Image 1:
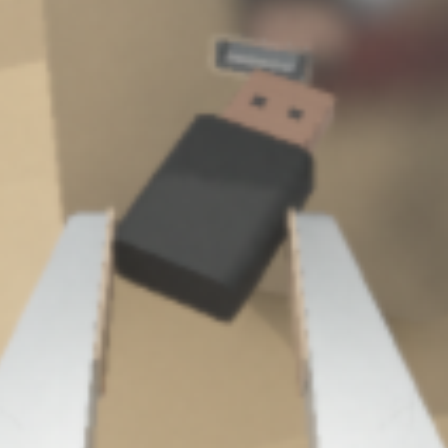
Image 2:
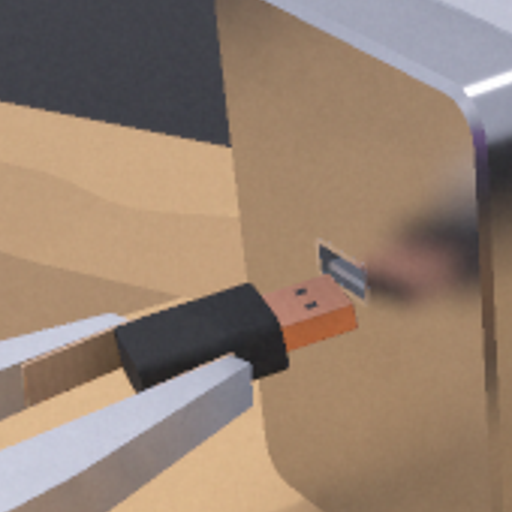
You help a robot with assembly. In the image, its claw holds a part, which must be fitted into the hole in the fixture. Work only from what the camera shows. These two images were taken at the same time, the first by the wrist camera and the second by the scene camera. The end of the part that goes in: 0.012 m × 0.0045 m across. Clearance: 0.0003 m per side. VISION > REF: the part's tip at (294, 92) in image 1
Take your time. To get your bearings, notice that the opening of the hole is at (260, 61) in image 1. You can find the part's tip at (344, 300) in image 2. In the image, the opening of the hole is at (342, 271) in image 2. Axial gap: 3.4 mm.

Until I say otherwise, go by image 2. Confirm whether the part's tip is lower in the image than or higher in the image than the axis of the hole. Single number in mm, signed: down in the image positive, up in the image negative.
4.2
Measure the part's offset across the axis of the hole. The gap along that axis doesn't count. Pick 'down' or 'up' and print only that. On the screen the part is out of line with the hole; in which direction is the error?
down
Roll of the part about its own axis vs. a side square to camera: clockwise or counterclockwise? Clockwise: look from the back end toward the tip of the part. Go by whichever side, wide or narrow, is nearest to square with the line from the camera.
clockwise
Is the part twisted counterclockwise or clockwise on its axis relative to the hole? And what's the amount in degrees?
3° counterclockwise
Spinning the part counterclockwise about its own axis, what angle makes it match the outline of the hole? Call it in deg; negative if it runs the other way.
-3
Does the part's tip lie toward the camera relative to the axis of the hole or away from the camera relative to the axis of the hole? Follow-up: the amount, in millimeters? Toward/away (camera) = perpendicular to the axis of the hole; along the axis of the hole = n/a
4.0 mm toward
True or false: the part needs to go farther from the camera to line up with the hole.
True
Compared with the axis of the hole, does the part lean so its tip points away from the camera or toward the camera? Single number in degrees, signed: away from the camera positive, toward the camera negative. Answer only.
-15
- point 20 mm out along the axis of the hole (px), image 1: (229, 158)
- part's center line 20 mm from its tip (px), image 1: (227, 194)
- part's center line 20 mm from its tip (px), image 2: (221, 341)
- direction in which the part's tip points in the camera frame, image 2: [0.93, -0.34, 0.14]
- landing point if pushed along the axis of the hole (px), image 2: (362, 293)
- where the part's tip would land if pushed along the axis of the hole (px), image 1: (298, 77)
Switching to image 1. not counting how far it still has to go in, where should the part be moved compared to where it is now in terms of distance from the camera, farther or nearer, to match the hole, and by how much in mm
nearer, 0.9 mm
